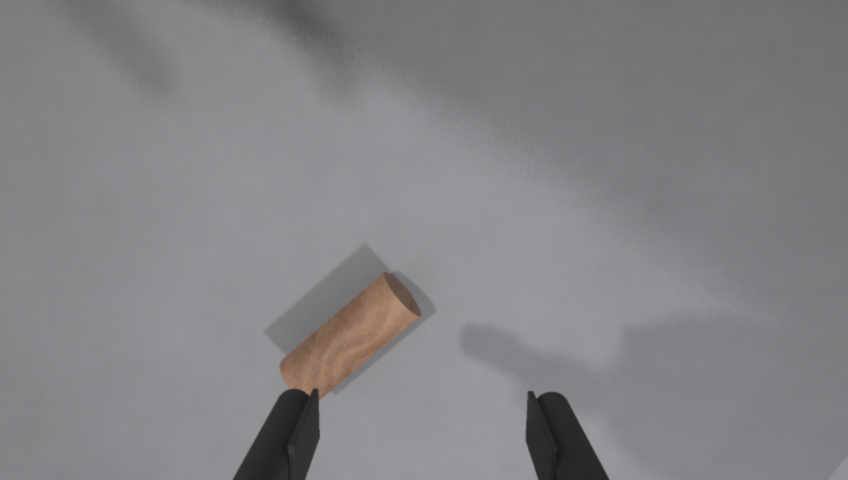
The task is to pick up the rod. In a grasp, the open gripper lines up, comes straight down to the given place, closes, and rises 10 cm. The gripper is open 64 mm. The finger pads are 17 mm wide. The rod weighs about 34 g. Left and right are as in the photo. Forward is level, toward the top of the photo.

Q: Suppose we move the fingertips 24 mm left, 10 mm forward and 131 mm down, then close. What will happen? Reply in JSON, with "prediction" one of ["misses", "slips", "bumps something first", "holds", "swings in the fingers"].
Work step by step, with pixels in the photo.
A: Open fingertips: (321, 274) and (439, 275)
Their height above the table: 12 mm
Way in: clear.
The fingers overlap it by 19 mm from their tips.
They meet a corner or a slope.
That's too steep for friction to hold.
Answer: {"prediction": "slips"}
